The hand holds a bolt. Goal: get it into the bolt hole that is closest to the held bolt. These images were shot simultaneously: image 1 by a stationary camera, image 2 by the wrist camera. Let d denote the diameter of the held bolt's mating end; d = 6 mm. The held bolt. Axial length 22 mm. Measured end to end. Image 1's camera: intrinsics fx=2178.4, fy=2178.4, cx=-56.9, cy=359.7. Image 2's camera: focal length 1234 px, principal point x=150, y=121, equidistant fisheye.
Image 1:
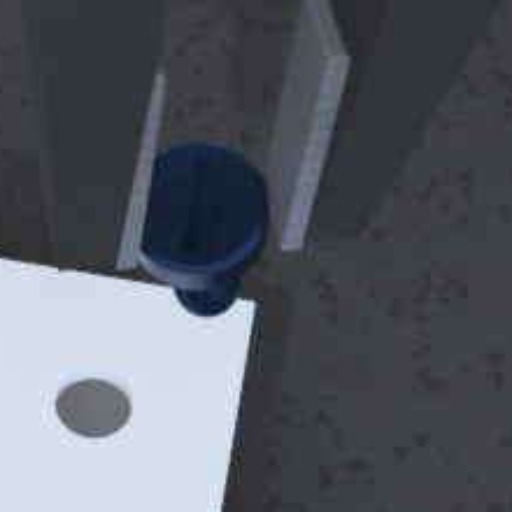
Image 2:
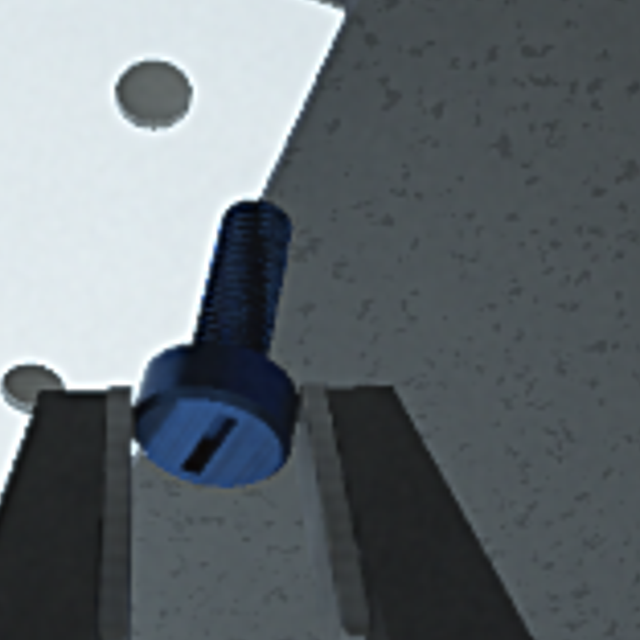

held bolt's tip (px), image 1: x=207, y=287
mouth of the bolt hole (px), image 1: x=93, y=403
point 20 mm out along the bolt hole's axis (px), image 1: x=103, y=298
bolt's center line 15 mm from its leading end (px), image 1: x=200, y=233
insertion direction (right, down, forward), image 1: [0.02, 0.49, 0.87]
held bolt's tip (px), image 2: x=256, y=223
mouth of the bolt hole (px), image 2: x=153, y=95
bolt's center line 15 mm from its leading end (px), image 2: x=226, y=364
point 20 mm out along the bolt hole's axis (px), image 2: x=145, y=201
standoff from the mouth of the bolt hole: 21 mm
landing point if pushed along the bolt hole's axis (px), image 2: x=248, y=106
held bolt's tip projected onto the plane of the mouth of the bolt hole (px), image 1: x=188, y=401
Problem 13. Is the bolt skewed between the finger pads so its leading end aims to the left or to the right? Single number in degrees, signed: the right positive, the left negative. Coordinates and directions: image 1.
12
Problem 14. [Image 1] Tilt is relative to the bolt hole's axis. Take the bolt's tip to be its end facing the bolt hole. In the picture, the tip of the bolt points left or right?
right
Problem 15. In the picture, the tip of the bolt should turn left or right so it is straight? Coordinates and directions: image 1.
left
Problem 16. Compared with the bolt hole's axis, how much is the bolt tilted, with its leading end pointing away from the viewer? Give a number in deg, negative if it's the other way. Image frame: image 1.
15
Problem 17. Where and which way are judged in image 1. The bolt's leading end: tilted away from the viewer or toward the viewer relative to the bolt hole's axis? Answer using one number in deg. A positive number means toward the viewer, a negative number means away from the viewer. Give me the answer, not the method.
-15
